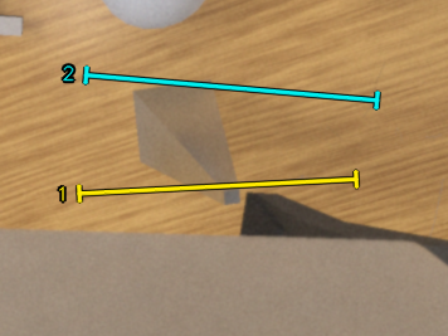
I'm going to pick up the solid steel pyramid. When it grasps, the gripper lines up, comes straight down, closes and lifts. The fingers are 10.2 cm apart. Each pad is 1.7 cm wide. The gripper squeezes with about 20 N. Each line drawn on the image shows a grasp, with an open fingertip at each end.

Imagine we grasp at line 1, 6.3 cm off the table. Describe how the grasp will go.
It's held firmly, and lifts cleanly.
